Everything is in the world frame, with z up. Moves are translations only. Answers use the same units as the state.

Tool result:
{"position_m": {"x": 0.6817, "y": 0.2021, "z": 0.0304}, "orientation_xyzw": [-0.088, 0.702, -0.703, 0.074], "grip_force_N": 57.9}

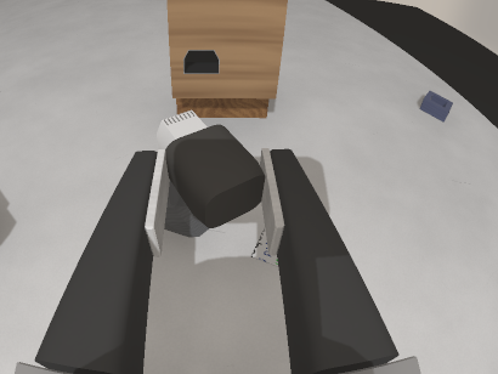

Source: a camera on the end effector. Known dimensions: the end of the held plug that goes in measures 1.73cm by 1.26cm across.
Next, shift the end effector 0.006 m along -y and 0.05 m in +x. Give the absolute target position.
{"x": 0.7317, "y": 0.1961, "z": 0.0304}
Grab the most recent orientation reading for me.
[-0.088, 0.702, -0.703, 0.074]
